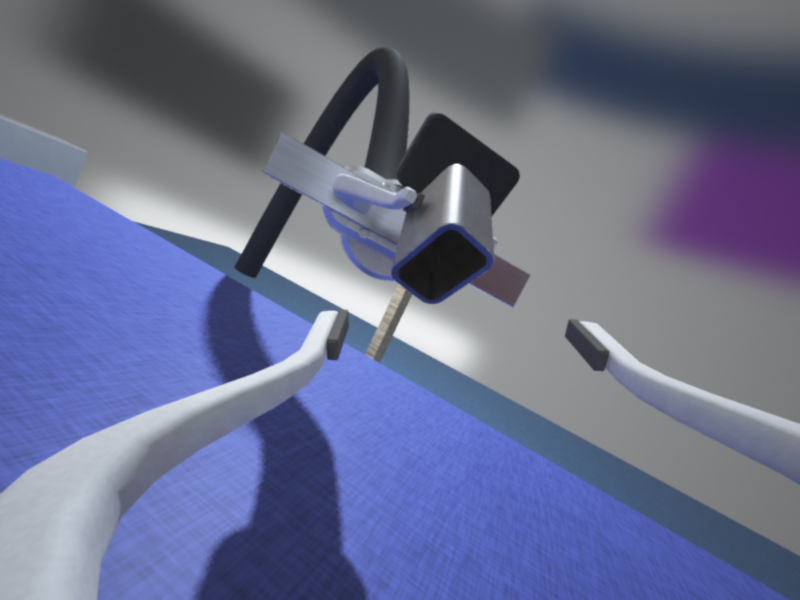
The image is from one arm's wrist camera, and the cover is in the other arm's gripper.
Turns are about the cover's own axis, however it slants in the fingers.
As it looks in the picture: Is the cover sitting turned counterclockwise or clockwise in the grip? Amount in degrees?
clockwise, 12°
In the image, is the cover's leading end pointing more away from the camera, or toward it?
toward
